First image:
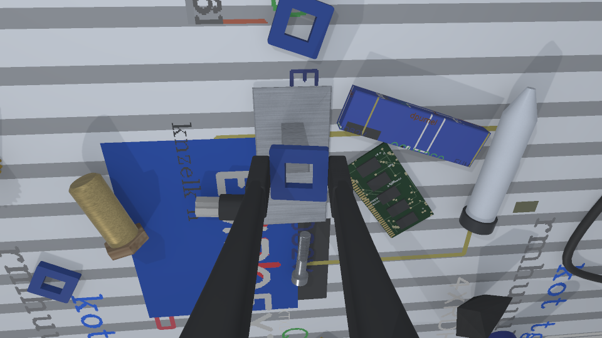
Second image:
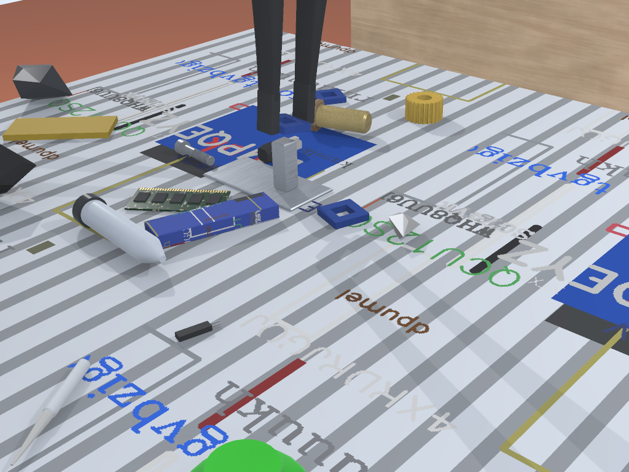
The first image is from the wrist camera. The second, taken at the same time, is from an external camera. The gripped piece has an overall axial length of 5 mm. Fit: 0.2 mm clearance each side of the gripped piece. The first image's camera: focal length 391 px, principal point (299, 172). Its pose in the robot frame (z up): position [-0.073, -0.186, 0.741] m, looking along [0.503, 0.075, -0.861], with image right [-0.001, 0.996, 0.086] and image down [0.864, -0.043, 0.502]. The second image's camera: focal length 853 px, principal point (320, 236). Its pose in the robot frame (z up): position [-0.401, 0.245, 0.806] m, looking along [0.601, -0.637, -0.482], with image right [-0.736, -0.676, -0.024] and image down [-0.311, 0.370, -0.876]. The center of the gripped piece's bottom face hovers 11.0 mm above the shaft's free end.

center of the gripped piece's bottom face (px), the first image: (299, 170)
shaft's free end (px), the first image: (297, 162)
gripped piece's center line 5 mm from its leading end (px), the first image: (298, 175)
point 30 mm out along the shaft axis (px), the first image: (302, 193)
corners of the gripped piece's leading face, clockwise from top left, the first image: (270, 144), (329, 146), (327, 196), (272, 193)
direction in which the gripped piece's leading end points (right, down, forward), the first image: [0.09, -0.47, 0.88]
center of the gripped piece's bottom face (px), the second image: (284, 127)
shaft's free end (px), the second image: (283, 140)
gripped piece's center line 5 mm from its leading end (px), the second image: (285, 120)
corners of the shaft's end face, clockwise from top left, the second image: (273, 140), (283, 136), (294, 140), (283, 144)
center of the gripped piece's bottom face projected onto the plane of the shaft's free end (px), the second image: (285, 141)
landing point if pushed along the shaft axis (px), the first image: (297, 160)

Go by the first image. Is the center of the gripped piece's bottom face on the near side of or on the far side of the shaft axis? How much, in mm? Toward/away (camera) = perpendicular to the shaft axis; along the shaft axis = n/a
near side, 1.3 mm

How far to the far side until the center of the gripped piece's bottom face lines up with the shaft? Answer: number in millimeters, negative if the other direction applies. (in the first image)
1.3

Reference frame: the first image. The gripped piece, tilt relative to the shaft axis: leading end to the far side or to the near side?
far side

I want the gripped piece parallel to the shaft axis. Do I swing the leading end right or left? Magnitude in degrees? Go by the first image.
left, 9°
